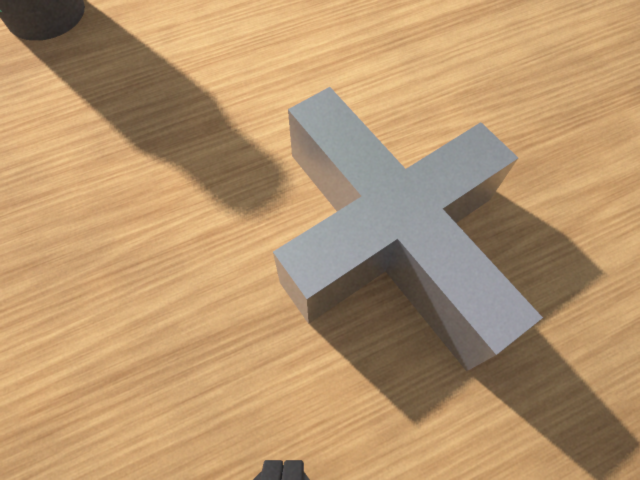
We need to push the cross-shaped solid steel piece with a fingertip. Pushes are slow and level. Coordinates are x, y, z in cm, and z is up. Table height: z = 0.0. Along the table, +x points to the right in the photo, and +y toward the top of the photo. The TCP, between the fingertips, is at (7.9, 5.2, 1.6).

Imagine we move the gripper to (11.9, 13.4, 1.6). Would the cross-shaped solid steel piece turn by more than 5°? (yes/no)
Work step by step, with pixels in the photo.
The push goes from (283, 472) to (400, 221).
In the photo, it goes mostly up.
The center of mass is at (395, 222).
The push's line passes through the center of mass.
Pushing up, through the center of mass, slides it with almost no turn.
Answer: no
